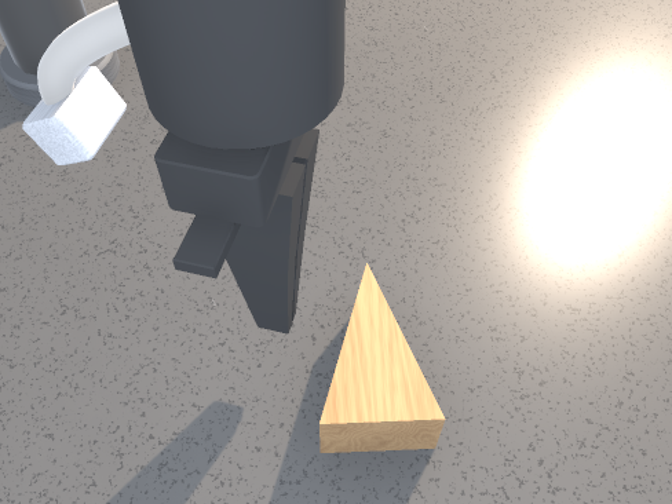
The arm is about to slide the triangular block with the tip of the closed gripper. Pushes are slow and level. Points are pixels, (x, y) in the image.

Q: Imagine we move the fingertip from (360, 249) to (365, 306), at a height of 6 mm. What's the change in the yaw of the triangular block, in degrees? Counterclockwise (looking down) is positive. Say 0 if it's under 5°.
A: 0
